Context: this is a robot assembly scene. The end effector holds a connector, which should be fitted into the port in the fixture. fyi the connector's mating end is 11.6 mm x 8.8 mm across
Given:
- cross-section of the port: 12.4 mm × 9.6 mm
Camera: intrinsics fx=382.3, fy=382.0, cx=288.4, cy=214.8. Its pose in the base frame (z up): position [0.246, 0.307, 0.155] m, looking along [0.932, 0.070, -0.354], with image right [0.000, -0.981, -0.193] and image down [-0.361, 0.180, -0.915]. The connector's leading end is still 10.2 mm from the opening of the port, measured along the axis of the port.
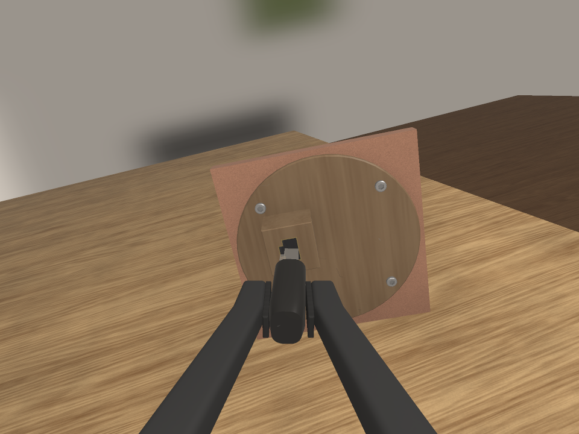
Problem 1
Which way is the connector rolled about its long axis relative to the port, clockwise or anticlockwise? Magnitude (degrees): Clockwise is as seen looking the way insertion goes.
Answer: 11° clockwise
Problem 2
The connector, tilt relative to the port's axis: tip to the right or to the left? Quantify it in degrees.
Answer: 3° right
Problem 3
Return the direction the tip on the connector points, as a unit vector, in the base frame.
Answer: [1.00, -0.05, 0.03]
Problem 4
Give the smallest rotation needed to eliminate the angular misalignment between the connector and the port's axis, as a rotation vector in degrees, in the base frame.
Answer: [0, 2, 3]
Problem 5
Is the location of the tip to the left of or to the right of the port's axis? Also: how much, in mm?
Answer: 0.1 mm right
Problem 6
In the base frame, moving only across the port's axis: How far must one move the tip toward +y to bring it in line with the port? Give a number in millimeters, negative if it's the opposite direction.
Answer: 0.2
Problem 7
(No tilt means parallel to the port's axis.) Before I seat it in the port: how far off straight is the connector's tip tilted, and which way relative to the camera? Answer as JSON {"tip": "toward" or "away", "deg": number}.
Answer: {"tip": "toward", "deg": 2}
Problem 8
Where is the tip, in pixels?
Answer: (291, 258)
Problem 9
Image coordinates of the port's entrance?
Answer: (291, 249)
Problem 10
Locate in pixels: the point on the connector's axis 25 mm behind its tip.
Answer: (289, 288)
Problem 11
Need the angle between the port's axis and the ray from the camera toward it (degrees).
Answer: 26
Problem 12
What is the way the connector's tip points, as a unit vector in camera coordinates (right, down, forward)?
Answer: [0.05, -0.39, 0.92]
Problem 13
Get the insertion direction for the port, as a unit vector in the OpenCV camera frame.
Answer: [0.00, -0.36, 0.93]
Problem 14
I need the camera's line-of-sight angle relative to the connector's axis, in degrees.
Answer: 30
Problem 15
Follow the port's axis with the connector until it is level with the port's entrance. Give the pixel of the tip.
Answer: (291, 249)
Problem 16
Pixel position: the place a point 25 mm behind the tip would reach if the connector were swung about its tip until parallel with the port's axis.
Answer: (292, 286)
